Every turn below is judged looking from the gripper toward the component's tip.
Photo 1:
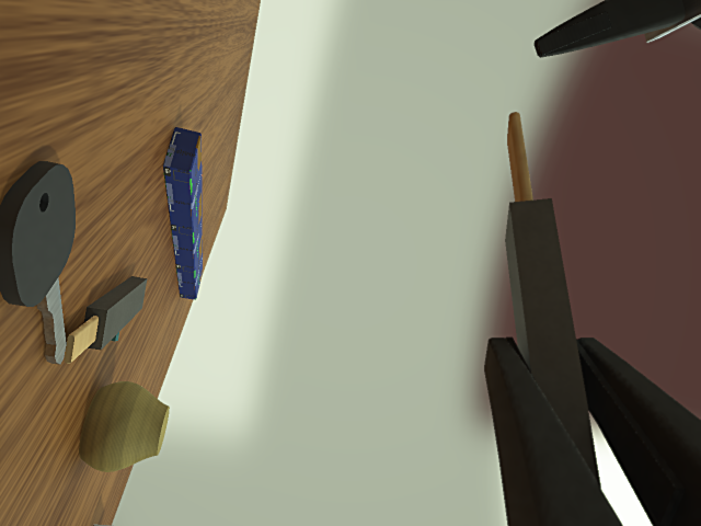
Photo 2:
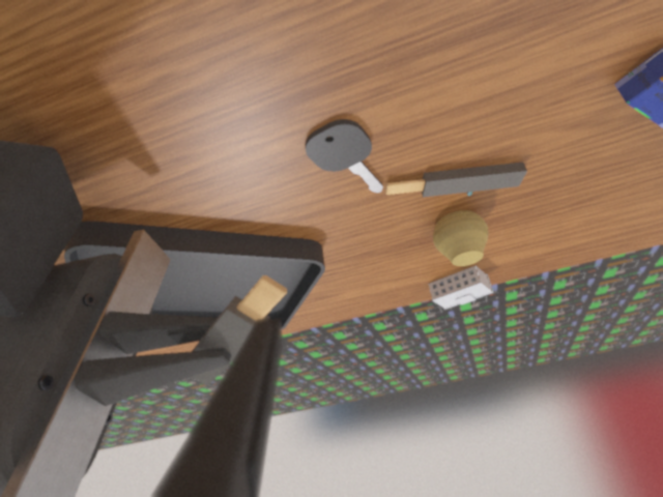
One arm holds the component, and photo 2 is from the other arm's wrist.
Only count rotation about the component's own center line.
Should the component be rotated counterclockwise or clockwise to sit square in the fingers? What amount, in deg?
clockwise, 13°
